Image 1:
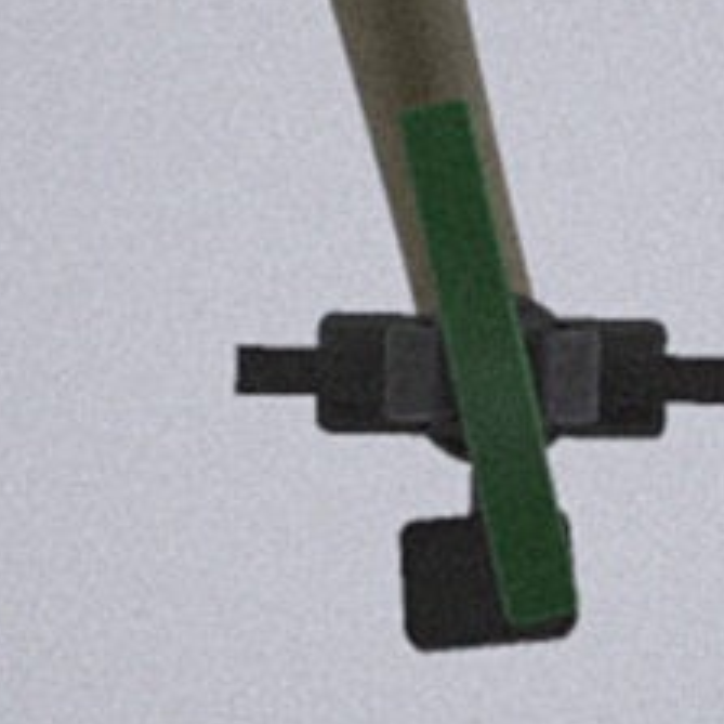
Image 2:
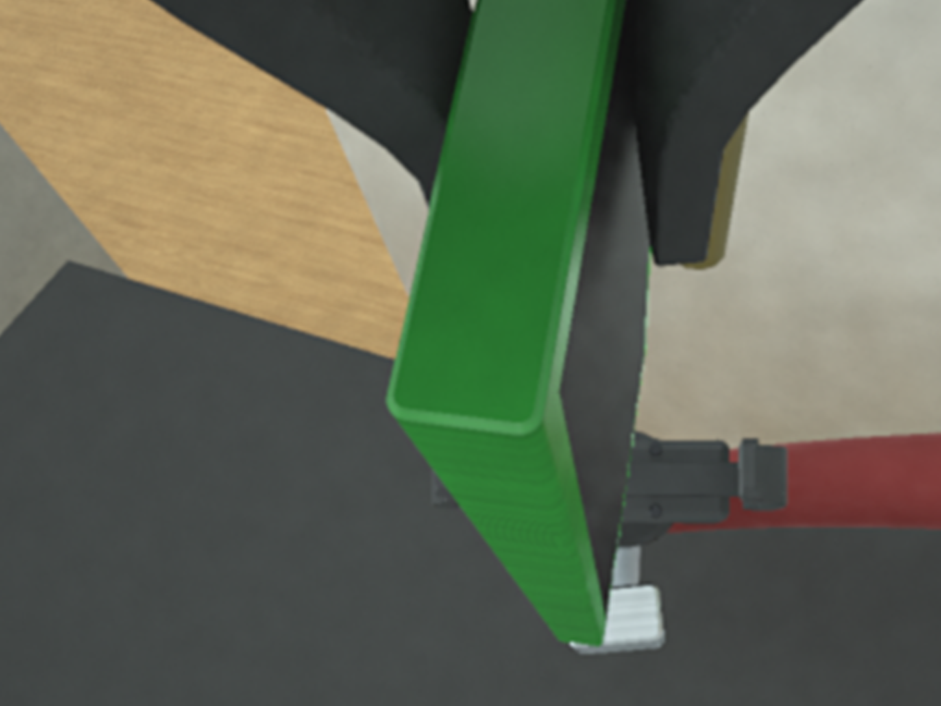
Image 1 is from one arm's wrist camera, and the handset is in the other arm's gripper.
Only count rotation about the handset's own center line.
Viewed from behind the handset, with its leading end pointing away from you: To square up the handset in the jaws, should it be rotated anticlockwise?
yes
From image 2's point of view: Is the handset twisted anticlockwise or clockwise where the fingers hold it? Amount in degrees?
14° clockwise
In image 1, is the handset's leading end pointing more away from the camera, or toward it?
toward
